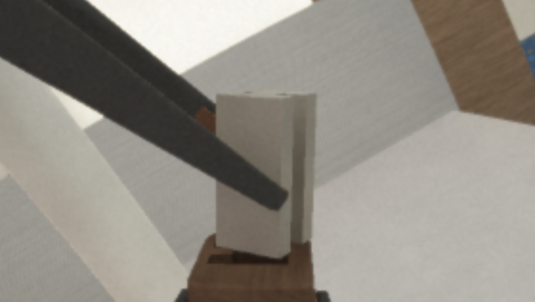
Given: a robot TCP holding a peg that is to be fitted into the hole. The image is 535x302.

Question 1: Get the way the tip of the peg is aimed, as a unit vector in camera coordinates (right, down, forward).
[-0.03, 0.97, 0.23]
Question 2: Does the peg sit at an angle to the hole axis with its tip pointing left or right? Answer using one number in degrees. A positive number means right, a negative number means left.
-0.9
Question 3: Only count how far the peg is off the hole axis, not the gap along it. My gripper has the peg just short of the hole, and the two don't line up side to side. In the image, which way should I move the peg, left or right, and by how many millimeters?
Left, 5 mm
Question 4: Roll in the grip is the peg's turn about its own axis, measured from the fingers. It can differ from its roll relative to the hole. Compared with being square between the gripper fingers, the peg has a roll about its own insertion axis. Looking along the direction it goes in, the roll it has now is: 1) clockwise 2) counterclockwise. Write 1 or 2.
1
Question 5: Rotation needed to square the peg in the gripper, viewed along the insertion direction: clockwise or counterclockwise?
Counterclockwise
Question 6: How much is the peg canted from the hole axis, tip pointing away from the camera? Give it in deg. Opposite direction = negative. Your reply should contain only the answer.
0.6
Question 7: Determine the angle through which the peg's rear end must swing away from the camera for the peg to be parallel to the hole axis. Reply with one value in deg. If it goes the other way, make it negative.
0.6
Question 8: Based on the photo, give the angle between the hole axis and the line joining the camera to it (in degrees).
71.0°
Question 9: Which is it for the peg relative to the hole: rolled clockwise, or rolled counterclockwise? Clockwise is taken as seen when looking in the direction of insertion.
clockwise
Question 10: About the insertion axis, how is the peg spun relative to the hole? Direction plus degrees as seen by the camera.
CW 27.0°
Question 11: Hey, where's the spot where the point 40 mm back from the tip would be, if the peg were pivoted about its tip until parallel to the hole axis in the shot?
(264, 109)
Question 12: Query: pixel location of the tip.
(264, 243)
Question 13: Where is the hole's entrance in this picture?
(250, 251)
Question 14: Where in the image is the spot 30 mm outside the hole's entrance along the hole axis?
(249, 152)
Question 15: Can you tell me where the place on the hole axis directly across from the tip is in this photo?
(249, 243)
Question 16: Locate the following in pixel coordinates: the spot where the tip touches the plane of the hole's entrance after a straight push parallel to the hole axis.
(265, 251)
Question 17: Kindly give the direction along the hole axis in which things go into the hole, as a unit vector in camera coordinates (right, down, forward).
[-0.01, 0.98, 0.22]
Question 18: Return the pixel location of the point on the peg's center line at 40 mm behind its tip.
(267, 109)
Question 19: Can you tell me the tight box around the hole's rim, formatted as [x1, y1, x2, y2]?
[207, 238, 288, 265]
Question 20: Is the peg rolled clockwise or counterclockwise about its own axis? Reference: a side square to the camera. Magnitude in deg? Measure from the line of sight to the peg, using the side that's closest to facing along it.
clockwise, 29.4°
